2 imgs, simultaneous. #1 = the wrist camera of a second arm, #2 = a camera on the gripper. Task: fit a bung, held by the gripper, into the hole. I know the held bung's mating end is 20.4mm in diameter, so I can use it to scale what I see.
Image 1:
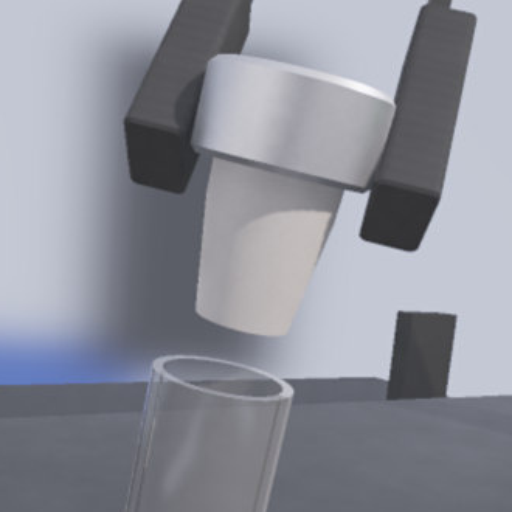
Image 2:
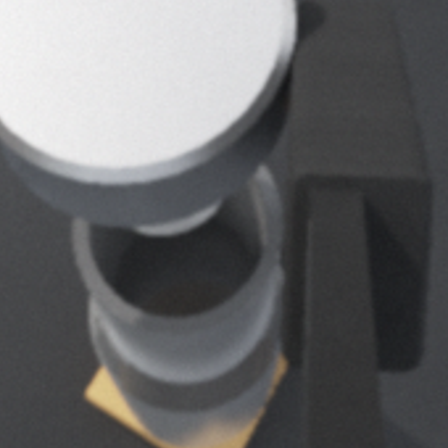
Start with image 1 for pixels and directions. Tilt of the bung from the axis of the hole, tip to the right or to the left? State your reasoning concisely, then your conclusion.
Tip at [241, 320]
30 mm back along its center line: [289, 132]
If it were straight, that would be at [281, 131]
The difference has a component of 8.0 px to the right
At about 6.56 px/mm, that's 8.0 / 6.56 = 1.2 mm
Its tail end leans asin(1.2 / 30) = 2° that way, so its tip points to the left
Answer: Left
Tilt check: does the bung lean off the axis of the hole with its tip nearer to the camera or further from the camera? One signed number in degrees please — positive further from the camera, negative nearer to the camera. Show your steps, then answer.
If it were straight, the bung would be seen about 81° from end-on
It's seen about 78° from end-on
Its tail end leans 81 - 78 = 3° nearer to the camera, so its tip points further from the camera
Answer: 3
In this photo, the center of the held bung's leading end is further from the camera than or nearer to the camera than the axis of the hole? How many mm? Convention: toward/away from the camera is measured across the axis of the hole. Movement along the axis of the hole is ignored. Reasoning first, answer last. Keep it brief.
Image 1: tip at [241, 320], hole at [223, 376]
Image 2: tip at [164, 165], hole at [178, 223]
Let g be the gap along the axis, d the offset away from image 1's camera, and s the offset to the right in image 1
s ≈ 1.1 mm
In image 1 it looks 9.6 mm out along the axis: 0.97 g + 0.24 d = 9.6
In image 2 it looks 6.4 mm out along the axis: 0.24 g - 0.96 d + 0.11 s = 6.4
Solving: g = 10.8 mm, d = -3.8 mm
Answer: 3.8 mm nearer
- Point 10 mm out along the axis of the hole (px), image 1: [235, 320]
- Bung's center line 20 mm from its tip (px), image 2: [147, 95]
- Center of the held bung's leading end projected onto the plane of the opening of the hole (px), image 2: [168, 192]
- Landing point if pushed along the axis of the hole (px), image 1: [228, 383]
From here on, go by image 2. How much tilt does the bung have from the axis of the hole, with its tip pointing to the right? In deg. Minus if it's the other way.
3
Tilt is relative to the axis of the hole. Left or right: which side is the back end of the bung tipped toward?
Left
